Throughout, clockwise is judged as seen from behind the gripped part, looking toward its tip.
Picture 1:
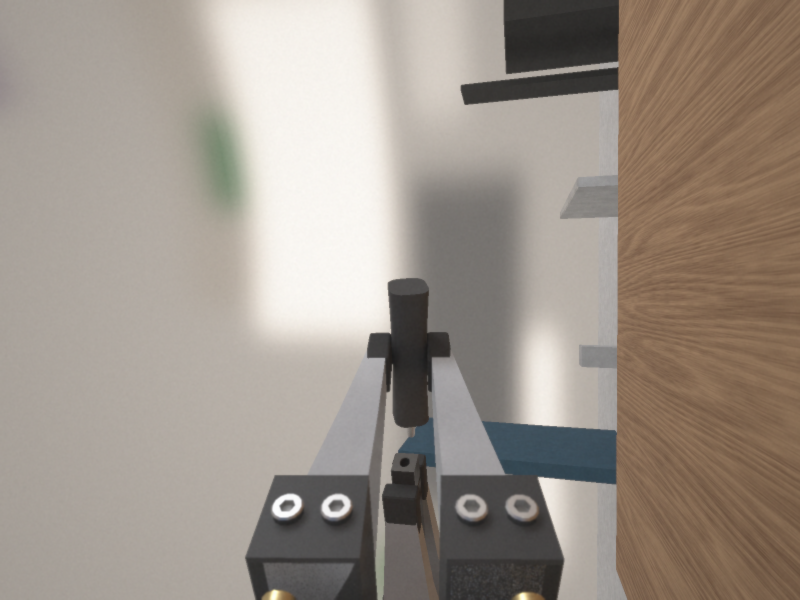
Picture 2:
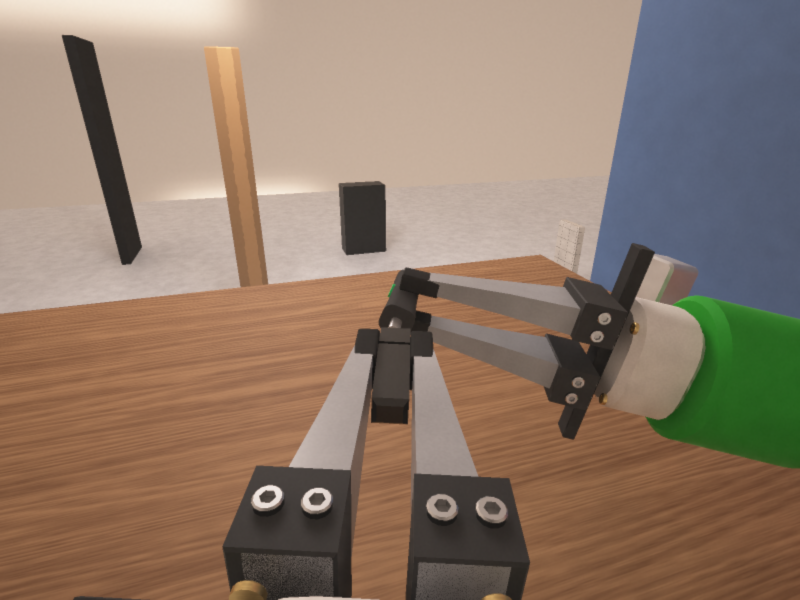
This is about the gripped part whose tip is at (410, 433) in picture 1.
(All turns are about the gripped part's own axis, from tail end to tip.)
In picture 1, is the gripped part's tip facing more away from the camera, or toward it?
Away

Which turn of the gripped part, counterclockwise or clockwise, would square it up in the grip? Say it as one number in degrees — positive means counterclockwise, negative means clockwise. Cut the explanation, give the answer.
-11

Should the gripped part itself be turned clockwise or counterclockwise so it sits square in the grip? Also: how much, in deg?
11 degrees clockwise
